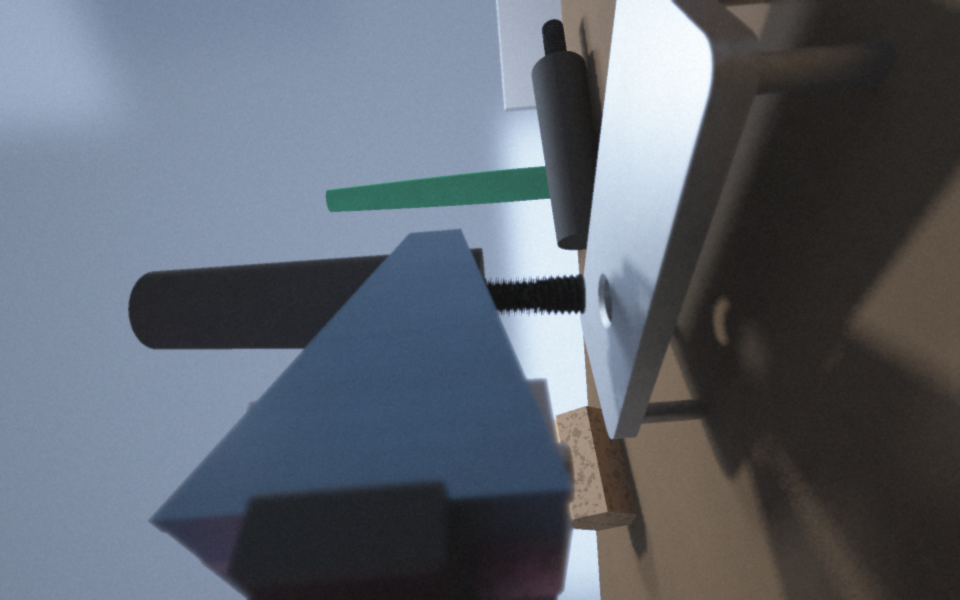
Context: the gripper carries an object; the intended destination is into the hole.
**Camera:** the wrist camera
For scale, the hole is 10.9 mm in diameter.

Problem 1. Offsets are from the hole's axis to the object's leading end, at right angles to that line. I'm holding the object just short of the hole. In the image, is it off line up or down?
up
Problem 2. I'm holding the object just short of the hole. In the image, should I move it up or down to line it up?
down
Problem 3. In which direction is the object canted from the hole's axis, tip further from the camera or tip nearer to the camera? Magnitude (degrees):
nearer, 3 degrees
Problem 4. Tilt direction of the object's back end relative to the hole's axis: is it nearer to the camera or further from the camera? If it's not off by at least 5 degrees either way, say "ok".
ok
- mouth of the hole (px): [604, 300]
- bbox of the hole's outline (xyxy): [599, 278, 610, 323]
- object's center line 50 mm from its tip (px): [375, 301]
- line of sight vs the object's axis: 82 degrees
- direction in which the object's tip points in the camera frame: [1.00, -0.04, -0.06]
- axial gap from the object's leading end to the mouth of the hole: 5 mm
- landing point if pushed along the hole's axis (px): [605, 292]
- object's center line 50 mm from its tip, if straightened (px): [373, 311]
